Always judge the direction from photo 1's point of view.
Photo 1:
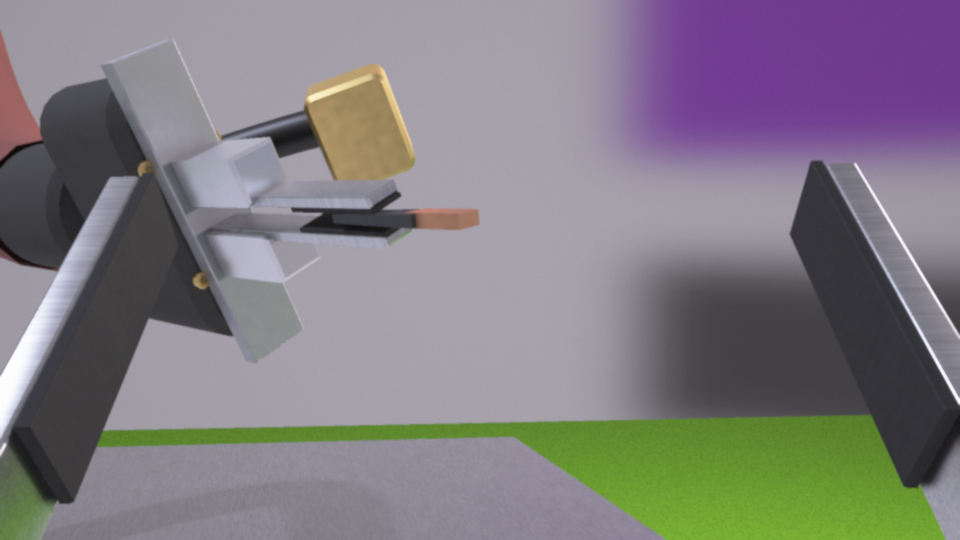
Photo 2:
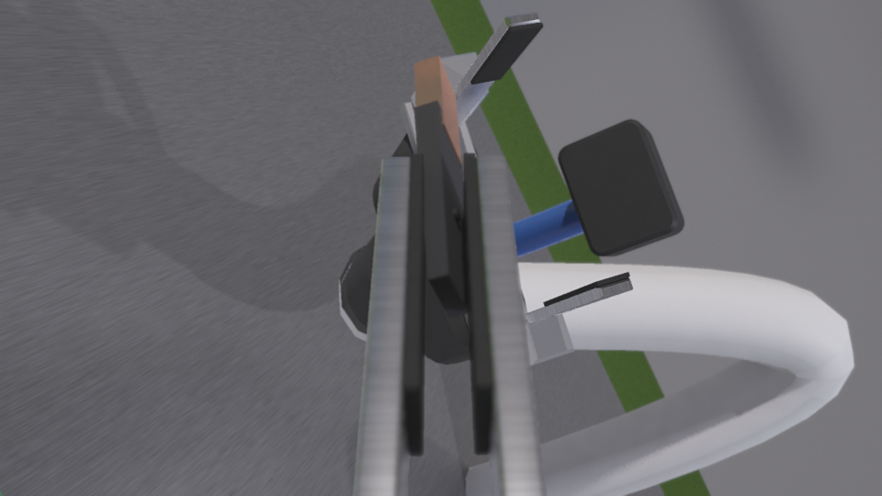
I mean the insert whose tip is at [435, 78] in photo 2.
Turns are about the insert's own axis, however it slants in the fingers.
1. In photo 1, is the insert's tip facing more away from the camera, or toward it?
toward

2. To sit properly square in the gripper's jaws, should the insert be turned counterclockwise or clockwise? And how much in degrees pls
counterclockwise, 18°
